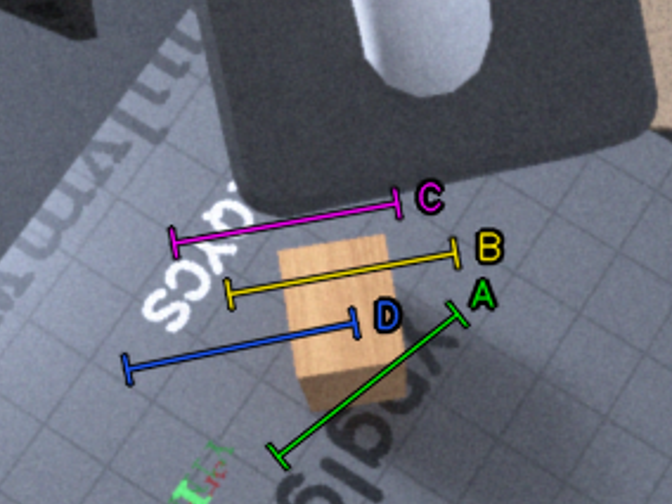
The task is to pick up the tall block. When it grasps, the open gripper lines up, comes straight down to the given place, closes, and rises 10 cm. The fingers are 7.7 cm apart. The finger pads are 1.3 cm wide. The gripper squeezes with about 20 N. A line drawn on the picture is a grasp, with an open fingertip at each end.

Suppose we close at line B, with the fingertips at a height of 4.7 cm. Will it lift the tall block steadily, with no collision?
Yes.
